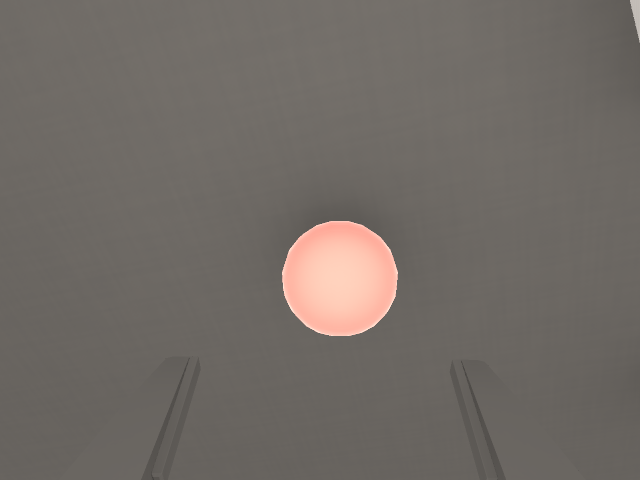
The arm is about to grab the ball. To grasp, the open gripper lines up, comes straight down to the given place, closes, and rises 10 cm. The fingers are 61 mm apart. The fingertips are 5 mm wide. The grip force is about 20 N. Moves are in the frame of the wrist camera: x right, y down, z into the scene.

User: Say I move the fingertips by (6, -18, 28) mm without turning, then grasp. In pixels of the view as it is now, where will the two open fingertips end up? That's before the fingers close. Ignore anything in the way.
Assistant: (243, 278) and (446, 280)

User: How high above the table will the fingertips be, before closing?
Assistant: 21 mm

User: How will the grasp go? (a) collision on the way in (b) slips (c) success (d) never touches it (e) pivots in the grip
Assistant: c
